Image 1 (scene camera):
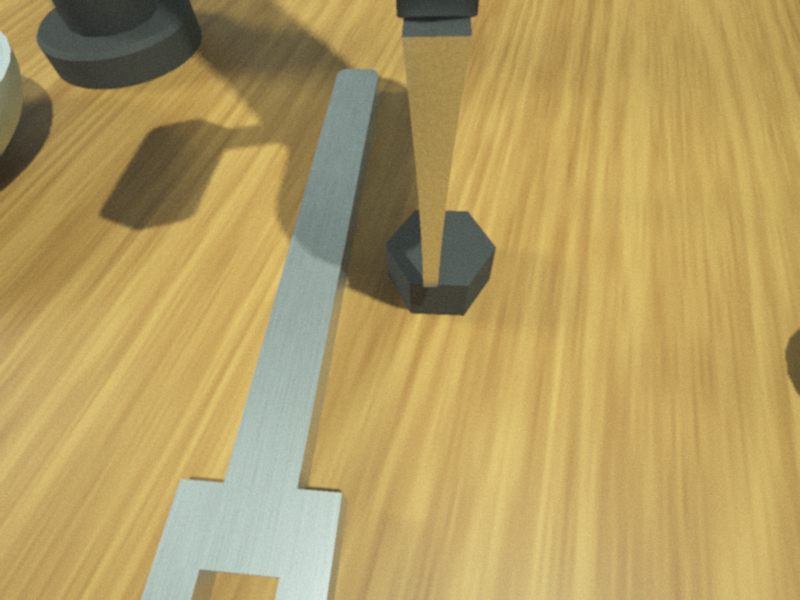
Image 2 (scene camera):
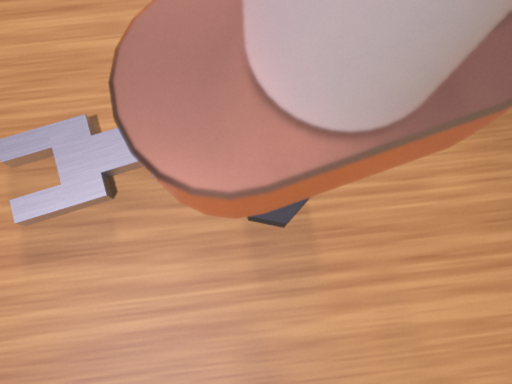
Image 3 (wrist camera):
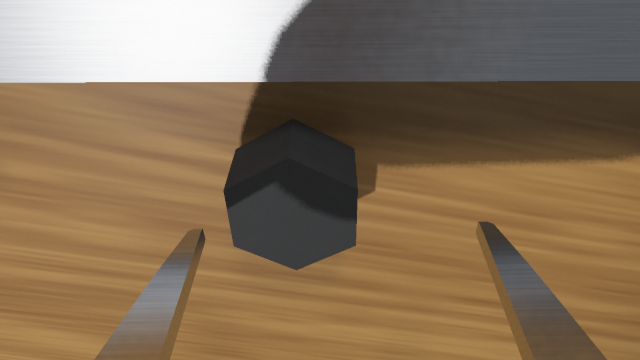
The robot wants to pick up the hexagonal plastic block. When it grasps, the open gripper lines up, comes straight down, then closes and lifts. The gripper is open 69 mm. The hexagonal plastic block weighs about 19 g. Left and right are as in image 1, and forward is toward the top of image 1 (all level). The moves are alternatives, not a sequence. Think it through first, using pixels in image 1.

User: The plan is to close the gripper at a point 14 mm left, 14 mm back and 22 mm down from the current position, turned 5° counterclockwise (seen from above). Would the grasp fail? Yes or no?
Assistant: Open fingertips: [394, 206] and [398, 350]
Their height above the table: 6 mm
Way in: clear.
The fingers overlap it by 14 mm from their tips.
They meet a corner or a slope.
That's too steep for friction to hold.
Answer: Yes

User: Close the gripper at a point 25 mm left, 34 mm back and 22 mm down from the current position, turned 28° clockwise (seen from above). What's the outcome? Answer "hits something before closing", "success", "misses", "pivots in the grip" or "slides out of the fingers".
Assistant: Open fingertips: [310, 391] and [414, 251]
Their height above the table: 7 mm
Way in: a finger hits the hexagonal plastic block at [421, 226].
Answer: hits something before closing

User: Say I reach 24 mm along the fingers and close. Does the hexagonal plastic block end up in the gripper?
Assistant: Open fingertips: [429, 318] and [432, 186]
Their height above the table: 4 mm
Way in: clear.
The fingers overlap it by 16 mm from their tips.
Width at the pads: 34 mm
Once gripped, the pads press on it head-on.
Weight: about 19 g
Center of mass: [439, 262], 3 mm horizontally from the middle of where it's gripped
The pads can hold that.
Answer: Yes.
